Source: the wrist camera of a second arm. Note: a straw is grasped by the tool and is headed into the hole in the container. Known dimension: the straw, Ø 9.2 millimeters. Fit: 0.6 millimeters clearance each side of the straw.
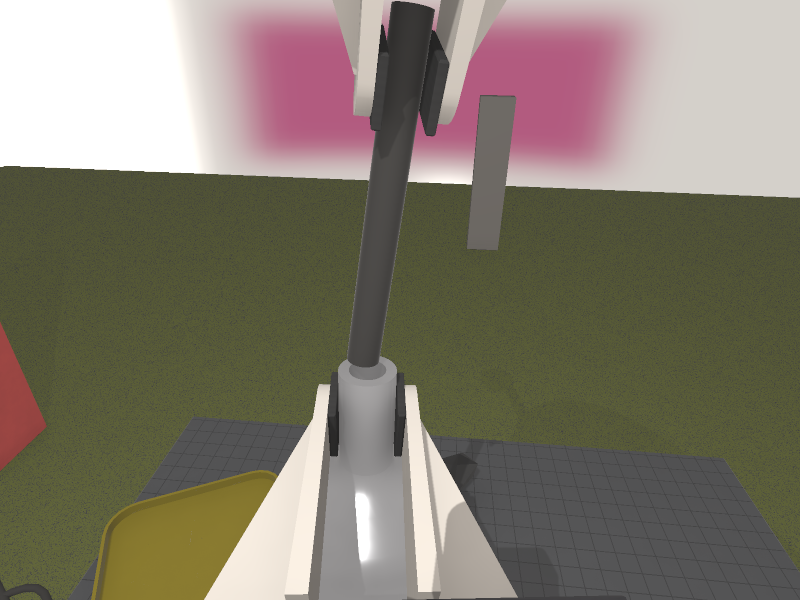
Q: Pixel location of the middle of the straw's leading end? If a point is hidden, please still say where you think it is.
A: (363, 358)
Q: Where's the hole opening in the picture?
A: (367, 369)
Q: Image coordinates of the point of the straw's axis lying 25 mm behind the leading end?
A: (374, 276)
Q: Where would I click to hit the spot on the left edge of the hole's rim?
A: (348, 369)
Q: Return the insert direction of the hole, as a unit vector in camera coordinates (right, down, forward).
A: [-0.04, 0.91, 0.41]
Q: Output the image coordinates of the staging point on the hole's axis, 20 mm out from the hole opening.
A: (368, 304)
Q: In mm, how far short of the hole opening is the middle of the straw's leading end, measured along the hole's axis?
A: 2.3 mm
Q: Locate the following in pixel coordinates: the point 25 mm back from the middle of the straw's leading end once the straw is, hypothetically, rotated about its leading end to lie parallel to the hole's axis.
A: (363, 275)
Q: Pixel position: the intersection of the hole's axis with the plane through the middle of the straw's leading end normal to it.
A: (367, 362)
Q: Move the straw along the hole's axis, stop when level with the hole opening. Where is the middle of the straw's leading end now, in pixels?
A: (363, 365)
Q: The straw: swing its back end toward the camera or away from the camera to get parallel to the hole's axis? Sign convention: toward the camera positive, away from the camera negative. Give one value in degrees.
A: -1
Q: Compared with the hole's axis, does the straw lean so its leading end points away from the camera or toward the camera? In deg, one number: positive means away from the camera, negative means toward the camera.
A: +1
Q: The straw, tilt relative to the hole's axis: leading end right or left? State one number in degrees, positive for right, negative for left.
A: -7
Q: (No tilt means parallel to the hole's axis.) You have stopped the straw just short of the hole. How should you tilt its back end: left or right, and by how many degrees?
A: Left, 7°
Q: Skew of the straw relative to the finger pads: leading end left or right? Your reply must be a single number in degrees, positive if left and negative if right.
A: +3
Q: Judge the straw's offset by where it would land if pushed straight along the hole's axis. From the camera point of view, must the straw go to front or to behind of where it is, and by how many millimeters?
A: To front, 2.1 mm
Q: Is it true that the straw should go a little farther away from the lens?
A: No
